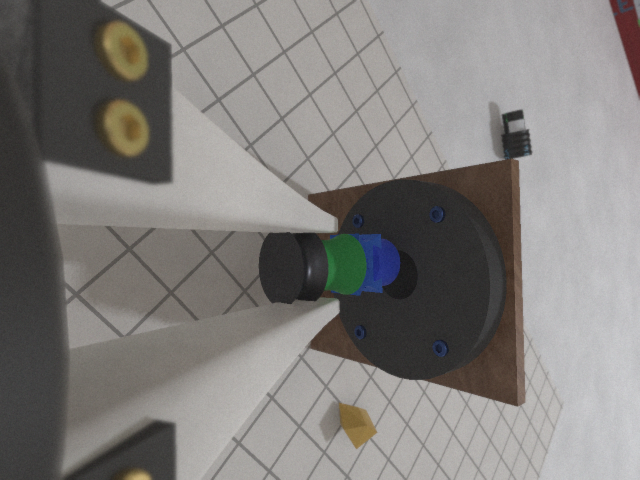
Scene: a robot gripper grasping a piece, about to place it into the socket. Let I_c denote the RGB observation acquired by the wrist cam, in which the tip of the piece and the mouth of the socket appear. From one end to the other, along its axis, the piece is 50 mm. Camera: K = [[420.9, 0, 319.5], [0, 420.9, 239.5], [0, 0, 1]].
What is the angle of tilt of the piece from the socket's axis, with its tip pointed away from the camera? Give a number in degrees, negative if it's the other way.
0
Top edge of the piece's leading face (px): (380, 239)
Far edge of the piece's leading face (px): (366, 263)
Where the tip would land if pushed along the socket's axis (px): (384, 262)
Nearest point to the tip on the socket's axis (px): (395, 274)
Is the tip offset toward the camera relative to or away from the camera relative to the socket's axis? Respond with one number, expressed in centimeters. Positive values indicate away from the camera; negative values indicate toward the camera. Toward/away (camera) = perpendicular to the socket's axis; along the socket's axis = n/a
0.6
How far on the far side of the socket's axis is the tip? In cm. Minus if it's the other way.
0.6
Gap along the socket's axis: 0.1 cm
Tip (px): (382, 262)
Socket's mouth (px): (397, 274)
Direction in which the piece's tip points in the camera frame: [0.77, 0.00, 0.64]
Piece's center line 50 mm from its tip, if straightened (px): (279, 267)
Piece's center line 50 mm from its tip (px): (279, 267)
